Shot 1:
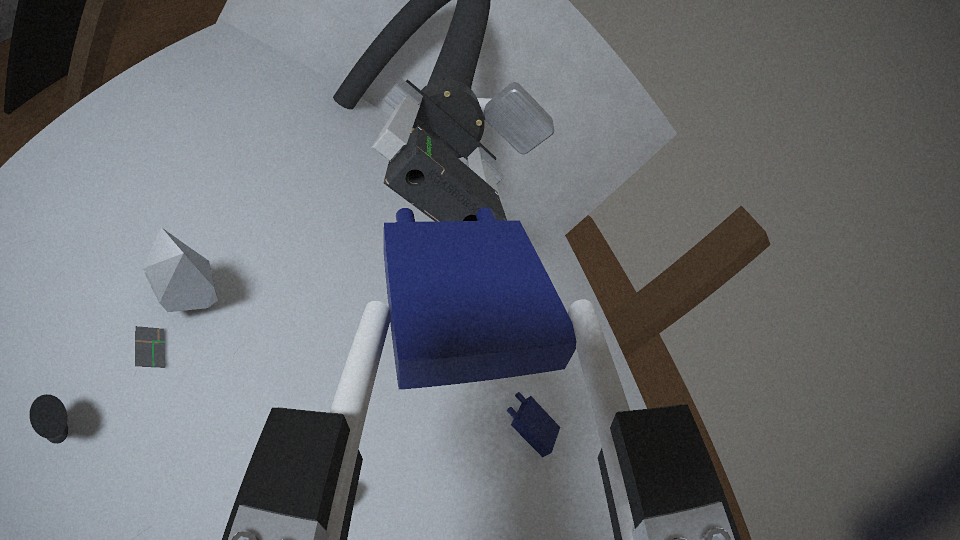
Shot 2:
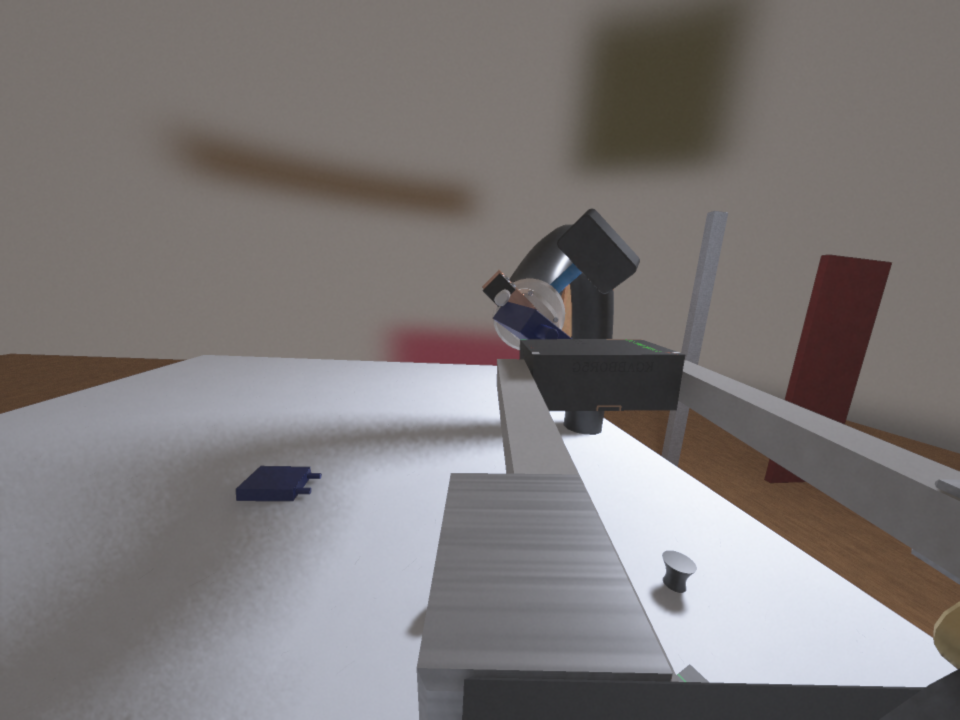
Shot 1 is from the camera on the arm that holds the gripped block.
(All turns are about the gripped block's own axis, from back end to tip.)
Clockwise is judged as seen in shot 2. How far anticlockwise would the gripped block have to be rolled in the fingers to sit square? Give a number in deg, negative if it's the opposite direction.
-9.5
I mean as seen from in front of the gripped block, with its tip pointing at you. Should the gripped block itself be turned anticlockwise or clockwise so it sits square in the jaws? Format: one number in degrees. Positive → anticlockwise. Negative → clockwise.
-9.5
